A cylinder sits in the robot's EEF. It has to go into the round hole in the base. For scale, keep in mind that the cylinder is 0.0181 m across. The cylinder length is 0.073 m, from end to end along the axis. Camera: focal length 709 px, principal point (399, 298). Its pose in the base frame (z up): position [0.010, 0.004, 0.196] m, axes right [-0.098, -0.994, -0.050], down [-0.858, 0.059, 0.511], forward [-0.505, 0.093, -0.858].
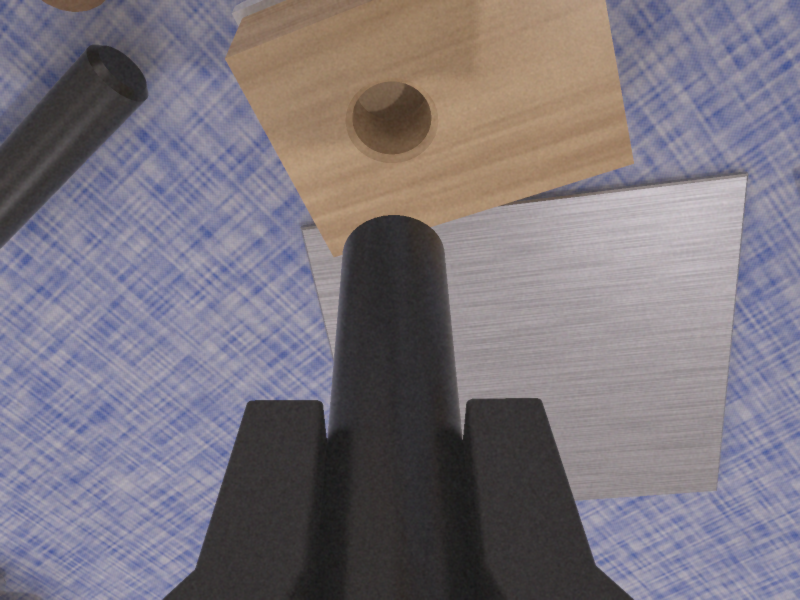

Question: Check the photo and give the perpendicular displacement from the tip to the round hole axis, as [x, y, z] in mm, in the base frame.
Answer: [0.0, 0.0, 0.0]
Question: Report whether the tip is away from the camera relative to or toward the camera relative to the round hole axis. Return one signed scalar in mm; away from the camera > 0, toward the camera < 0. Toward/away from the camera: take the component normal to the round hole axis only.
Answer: 0
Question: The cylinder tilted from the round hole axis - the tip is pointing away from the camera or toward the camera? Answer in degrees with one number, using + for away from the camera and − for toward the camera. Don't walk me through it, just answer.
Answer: 0
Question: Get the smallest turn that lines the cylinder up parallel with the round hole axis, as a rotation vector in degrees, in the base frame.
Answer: [0, 0, 0]
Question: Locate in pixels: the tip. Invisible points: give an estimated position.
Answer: (393, 250)
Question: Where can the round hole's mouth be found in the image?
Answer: (391, 122)
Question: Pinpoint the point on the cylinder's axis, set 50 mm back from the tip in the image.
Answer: (395, 490)
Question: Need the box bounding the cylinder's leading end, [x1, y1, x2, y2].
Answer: [354, 218, 432, 280]
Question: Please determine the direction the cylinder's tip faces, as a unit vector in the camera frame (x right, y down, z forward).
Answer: [-0.01, -0.66, 0.75]
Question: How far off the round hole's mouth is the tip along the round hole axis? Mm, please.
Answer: 49 mm
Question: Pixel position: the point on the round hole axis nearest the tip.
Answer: (393, 250)
